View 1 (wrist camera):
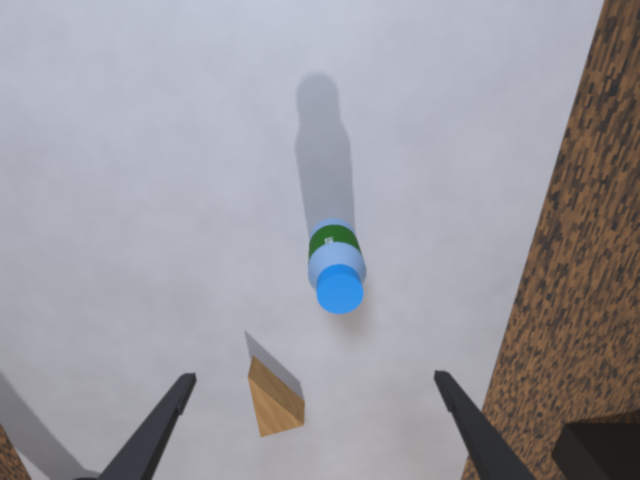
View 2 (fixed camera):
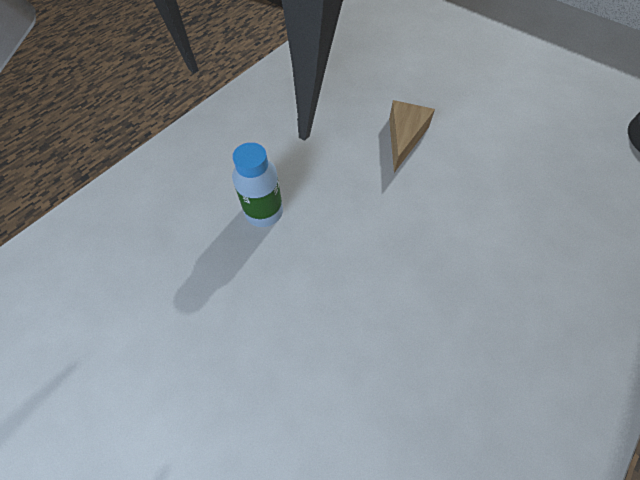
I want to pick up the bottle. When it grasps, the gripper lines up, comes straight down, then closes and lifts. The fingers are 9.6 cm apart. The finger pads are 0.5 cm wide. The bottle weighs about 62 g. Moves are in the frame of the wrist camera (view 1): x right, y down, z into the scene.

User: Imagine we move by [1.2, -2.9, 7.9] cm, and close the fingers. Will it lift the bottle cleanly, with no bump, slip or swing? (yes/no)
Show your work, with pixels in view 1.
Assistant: Open fingertips: [262, 279] and [407, 278]
Their height above the table: 6.2 cm
Way in: clear.
The fingers overlap it by 2.1 cm from their tips.
Width at the pads: 3.4 cm
Once gripped, the pads press on it about 30° from head-on.
Weight: about 62 g
Center of mass: [335, 260], 0.2 cm horizontally from the middle of where it's gripped
The pads can hold that.
Answer: yes

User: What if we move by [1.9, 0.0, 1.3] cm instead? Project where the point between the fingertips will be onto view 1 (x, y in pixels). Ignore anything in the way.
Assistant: [359, 362]

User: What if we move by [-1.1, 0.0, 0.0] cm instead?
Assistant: [289, 375]

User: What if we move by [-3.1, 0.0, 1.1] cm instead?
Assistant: [244, 364]

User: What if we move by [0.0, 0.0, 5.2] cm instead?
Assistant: [316, 335]

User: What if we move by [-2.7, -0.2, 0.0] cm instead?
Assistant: [248, 369]

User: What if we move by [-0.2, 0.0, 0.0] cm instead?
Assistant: [311, 375]
